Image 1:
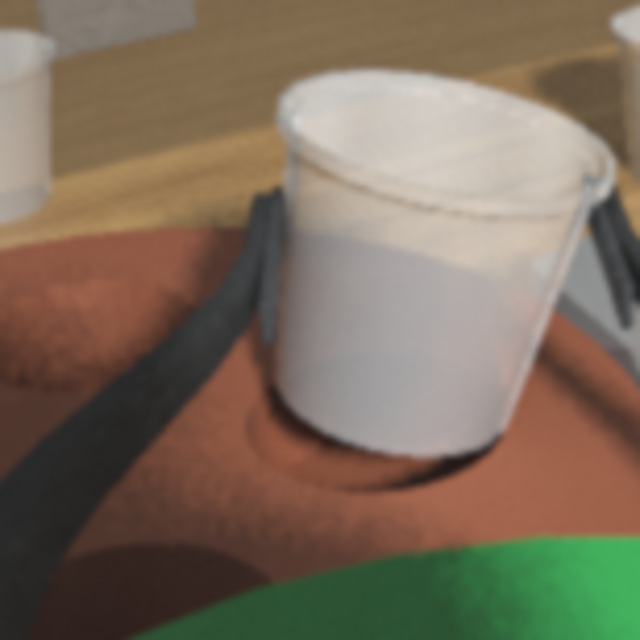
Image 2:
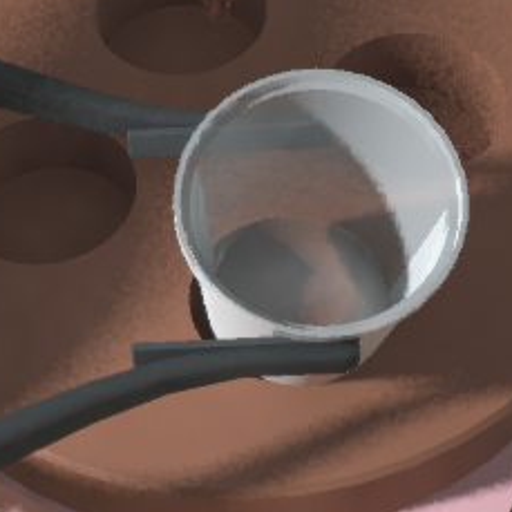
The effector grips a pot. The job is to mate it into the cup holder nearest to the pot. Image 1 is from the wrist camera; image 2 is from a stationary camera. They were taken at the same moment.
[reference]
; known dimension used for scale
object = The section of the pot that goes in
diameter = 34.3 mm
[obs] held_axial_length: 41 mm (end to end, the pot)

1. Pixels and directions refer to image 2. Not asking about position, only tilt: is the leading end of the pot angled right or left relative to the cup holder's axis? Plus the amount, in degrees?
3° left
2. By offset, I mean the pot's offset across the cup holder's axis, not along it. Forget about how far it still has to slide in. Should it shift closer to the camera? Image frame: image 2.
No
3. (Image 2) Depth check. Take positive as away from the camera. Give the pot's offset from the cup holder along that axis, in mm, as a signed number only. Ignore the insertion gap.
-3
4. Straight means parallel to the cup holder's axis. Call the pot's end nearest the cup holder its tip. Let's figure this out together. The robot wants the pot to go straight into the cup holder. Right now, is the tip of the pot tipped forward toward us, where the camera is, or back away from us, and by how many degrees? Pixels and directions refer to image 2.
Back away from us, 12 degrees.
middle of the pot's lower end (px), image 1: (393, 389)
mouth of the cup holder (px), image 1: (375, 418)
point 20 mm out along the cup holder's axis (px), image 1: (369, 296)
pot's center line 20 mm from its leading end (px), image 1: (419, 267)
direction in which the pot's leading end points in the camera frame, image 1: [-0.19, 0.89, 0.41]
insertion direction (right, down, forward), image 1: [0.02, 0.90, 0.44]
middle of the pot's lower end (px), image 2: (298, 297)
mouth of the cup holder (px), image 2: (288, 297)
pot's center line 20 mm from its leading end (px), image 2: (308, 253)
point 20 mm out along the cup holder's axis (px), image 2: (293, 232)
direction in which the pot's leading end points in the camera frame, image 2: [0.03, 0.26, 0.96]
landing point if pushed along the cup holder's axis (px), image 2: (297, 309)
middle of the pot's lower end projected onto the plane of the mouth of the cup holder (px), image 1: (394, 411)
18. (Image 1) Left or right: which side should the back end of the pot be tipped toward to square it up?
Left
